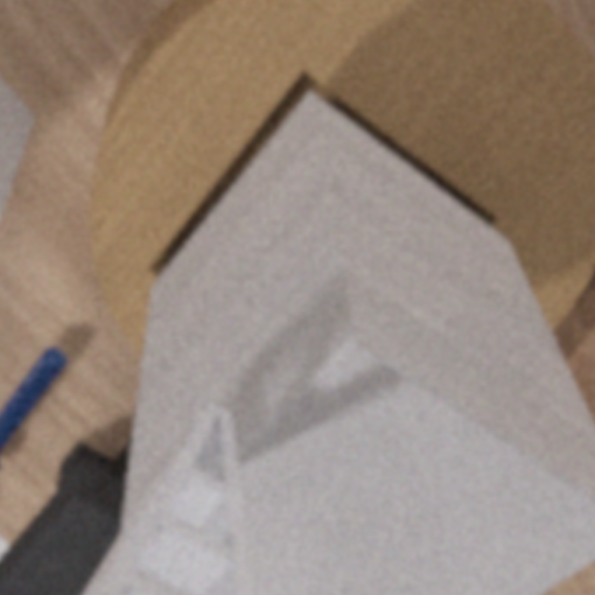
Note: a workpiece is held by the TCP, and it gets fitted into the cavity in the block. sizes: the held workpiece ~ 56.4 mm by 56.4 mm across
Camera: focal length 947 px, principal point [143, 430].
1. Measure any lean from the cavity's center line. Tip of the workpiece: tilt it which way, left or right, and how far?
2° to the left
